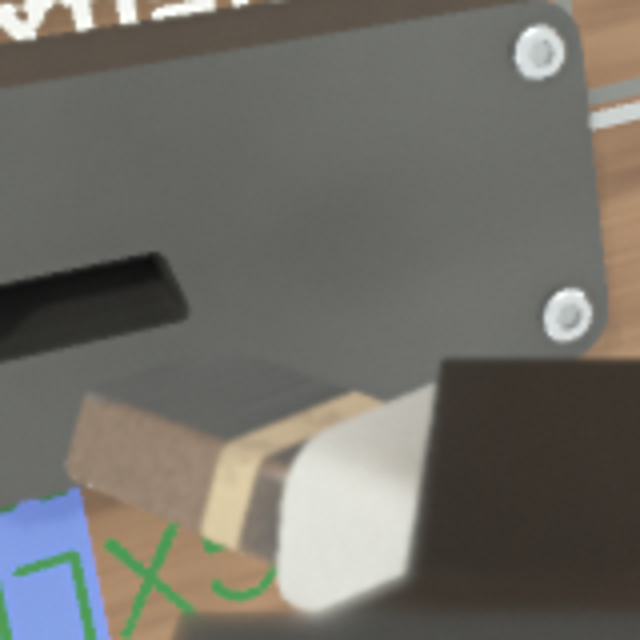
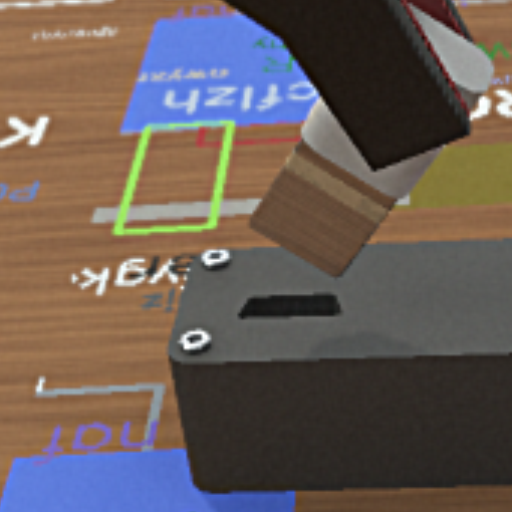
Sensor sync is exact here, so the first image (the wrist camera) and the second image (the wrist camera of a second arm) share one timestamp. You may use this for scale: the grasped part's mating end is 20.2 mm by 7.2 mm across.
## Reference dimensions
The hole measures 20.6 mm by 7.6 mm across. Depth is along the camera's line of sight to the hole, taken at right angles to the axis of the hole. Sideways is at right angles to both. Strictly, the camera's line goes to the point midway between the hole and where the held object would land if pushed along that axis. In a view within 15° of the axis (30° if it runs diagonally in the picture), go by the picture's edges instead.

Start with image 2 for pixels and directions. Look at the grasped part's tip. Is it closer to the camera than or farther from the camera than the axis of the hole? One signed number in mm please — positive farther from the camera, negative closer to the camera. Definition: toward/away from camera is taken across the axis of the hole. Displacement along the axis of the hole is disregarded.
-5.3
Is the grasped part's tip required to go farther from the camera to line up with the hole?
Yes
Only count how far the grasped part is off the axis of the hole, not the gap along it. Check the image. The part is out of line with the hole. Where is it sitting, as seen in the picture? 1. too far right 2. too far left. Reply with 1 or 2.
1
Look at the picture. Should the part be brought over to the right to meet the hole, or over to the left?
left
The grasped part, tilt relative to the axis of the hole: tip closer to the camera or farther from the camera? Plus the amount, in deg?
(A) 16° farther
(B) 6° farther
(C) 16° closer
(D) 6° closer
A
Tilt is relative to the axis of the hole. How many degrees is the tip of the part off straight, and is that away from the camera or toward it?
16°, away from the camera
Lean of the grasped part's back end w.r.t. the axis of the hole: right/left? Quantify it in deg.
Right, 31°
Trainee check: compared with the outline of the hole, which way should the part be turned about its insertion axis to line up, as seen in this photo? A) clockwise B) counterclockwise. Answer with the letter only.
B
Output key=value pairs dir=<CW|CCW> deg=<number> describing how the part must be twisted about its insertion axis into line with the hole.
dir=CCW deg=10
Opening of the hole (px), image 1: (79, 306)
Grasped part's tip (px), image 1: (153, 404)
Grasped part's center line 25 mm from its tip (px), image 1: (376, 490)
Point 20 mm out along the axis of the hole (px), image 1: (110, 368)
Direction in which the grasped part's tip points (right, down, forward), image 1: [-0.84, -0.15, 0.52]
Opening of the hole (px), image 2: (291, 305)
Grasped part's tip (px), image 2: (297, 242)
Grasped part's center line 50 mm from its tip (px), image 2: (432, 47)
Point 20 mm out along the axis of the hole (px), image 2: (280, 218)
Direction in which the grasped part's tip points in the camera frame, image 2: [-0.49, 0.61, 0.62]
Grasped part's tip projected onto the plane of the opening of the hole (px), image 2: (306, 319)
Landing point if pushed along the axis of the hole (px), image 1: (122, 346)
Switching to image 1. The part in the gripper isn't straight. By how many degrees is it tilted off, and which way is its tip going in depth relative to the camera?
20°, tip toward the camera
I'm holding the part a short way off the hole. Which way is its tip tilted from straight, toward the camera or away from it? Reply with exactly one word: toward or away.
toward
